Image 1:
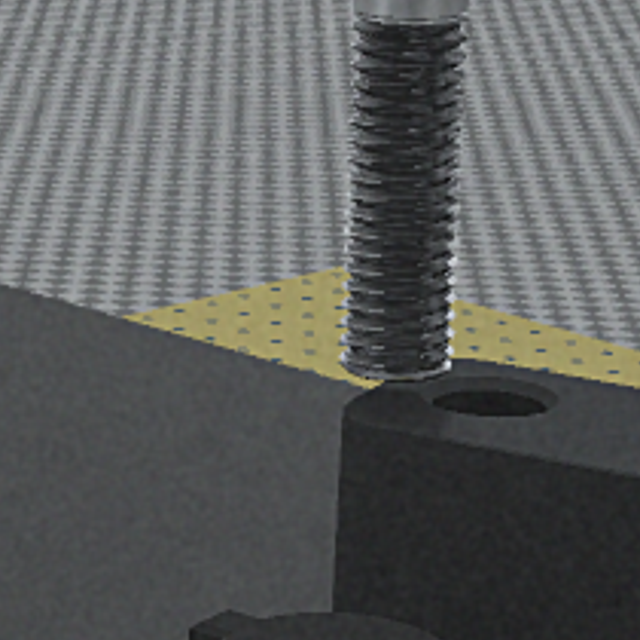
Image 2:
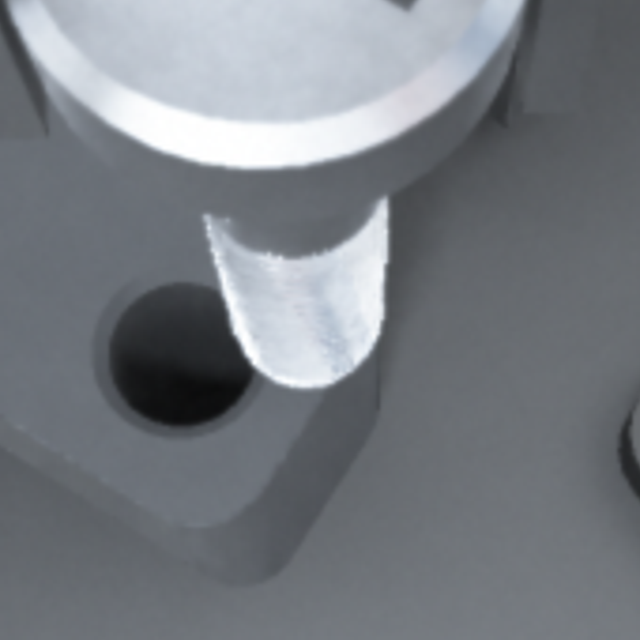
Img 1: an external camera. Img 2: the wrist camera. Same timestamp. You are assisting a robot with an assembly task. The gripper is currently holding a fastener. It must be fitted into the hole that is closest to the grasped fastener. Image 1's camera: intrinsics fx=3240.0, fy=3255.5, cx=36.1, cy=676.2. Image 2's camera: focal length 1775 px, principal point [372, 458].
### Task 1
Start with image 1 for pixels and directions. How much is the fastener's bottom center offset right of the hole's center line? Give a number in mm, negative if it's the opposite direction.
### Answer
-16.8

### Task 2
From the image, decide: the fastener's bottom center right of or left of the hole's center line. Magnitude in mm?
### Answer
left, 16.8 mm

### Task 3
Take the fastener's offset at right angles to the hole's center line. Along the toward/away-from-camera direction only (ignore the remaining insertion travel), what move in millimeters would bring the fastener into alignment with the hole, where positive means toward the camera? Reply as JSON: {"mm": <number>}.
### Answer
{"mm": -5.8}

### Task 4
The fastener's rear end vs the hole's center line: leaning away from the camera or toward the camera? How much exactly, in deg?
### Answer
away, 0.6 degrees
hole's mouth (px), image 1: [490, 396]
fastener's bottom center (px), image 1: [396, 368]
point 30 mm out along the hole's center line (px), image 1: [502, 229]
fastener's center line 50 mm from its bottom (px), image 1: [407, 82]
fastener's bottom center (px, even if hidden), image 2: [307, 316]
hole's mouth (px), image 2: [180, 350]
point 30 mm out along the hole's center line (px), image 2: [152, 291]
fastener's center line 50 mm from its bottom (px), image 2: [295, 201]
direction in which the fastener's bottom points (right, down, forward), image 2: [-0.01, 0.16, 0.99]
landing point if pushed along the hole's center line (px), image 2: [308, 327]
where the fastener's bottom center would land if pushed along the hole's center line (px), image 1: [394, 400]
